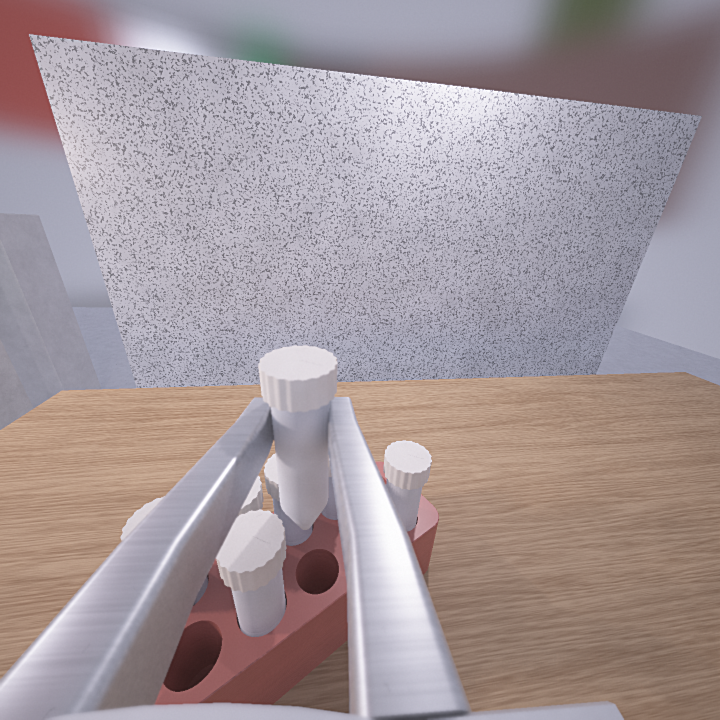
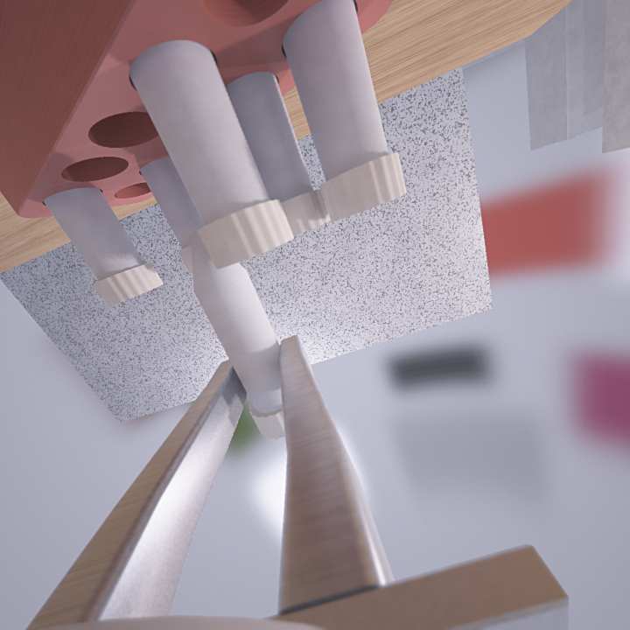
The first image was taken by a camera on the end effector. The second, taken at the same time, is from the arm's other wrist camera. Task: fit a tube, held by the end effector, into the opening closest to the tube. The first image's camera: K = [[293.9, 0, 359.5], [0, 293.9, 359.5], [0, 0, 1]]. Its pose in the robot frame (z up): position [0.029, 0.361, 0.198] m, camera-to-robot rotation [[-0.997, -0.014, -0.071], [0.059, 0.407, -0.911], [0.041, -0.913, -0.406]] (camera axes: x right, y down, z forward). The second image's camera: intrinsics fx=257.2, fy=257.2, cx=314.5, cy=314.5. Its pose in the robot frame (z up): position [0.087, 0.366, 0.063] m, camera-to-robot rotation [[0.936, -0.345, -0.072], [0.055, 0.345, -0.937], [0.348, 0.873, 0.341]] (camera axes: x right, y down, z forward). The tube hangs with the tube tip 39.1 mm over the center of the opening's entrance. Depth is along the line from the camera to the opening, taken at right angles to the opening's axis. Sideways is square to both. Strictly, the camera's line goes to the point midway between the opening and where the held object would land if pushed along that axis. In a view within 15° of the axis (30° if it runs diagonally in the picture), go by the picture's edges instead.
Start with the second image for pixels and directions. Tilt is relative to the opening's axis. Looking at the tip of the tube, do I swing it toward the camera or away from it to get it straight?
Toward
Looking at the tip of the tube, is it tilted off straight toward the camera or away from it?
Away
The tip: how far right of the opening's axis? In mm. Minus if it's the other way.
5
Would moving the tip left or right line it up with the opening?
Left
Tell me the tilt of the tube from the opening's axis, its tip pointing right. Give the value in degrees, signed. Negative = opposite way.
2
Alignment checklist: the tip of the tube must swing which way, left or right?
left
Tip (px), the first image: (305, 524)
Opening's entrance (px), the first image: (317, 570)
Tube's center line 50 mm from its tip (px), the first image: (302, 454)
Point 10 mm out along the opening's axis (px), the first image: (317, 559)
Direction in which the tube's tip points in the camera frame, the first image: [-0.06, 0.89, 0.45]
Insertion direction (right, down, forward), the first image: [-0.04, 0.91, 0.41]
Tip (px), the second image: (197, 232)
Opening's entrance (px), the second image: (128, 131)
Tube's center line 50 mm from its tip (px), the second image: (248, 337)
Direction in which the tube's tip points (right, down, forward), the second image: [-0.34, -0.89, -0.30]
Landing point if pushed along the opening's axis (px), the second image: (142, 125)
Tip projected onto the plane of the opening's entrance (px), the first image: (307, 570)
